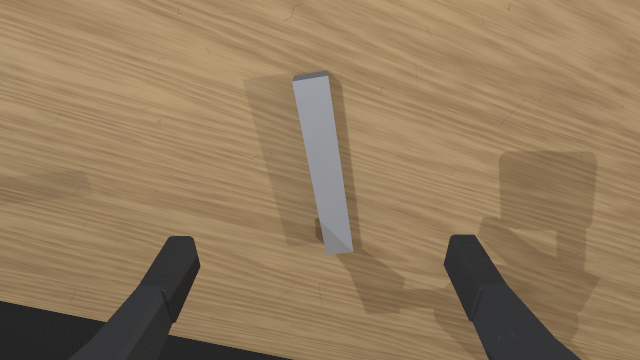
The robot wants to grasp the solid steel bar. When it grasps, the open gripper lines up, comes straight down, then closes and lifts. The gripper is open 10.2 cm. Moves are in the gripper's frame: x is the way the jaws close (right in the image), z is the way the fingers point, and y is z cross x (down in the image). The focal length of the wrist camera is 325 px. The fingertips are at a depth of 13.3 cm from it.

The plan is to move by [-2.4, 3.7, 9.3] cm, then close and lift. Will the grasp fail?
No

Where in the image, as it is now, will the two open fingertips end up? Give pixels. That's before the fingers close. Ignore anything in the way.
[217, 202] and [359, 201]

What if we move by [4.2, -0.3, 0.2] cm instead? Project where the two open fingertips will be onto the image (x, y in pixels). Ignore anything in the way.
[300, 241] and [548, 240]

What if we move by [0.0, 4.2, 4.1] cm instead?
[234, 257] and [409, 256]

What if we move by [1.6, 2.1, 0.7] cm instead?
[245, 275] and [467, 274]

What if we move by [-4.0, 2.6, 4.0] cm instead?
[158, 238] and [342, 237]

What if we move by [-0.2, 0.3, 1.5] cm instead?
[205, 233] and [429, 232]

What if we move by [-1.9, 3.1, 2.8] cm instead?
[190, 261] and [382, 260]

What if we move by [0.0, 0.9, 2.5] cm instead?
[217, 231] and [425, 229]

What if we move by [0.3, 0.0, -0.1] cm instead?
[202, 254] and [454, 253]
